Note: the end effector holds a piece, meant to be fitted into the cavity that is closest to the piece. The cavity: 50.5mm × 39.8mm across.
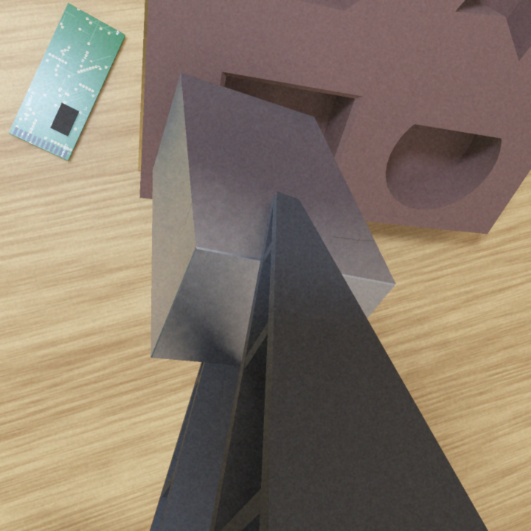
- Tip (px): (232, 143)
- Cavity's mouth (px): (281, 138)
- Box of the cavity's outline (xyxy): [211, 78, 356, 187]
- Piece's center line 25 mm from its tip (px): (240, 183)
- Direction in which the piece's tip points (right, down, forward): [-0.16, -0.70, 0.69]
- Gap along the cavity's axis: 13.3 mm
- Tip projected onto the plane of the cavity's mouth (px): (229, 127)

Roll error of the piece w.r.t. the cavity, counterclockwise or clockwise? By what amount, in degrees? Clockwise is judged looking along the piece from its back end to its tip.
10° clockwise

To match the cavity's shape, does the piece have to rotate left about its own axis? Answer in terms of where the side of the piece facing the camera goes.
Yes

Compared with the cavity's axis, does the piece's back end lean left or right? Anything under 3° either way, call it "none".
none

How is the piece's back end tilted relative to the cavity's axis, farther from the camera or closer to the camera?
Farther

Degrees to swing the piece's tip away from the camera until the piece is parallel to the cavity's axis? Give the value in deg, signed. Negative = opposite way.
3

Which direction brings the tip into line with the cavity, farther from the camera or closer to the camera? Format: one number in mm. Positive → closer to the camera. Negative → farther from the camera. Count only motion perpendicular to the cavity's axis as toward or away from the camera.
-10.2

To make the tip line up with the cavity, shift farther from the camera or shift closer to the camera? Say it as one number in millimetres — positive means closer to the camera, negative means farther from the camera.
-10.2

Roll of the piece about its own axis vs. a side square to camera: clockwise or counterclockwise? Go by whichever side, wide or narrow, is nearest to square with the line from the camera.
Clockwise

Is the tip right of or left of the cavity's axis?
Left
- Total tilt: 3°
